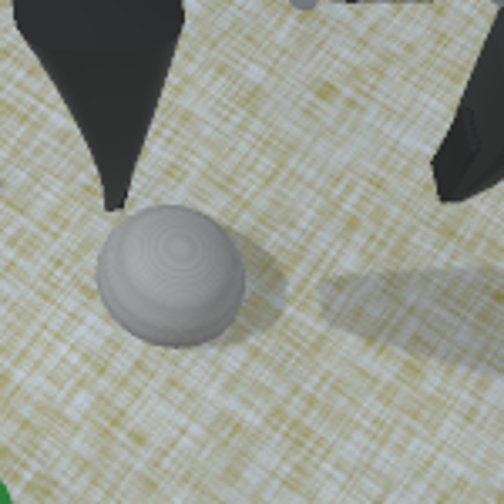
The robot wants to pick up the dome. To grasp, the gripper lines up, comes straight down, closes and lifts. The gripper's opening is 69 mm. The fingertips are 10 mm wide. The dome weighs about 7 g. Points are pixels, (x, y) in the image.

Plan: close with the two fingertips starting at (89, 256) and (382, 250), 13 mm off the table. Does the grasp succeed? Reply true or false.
false
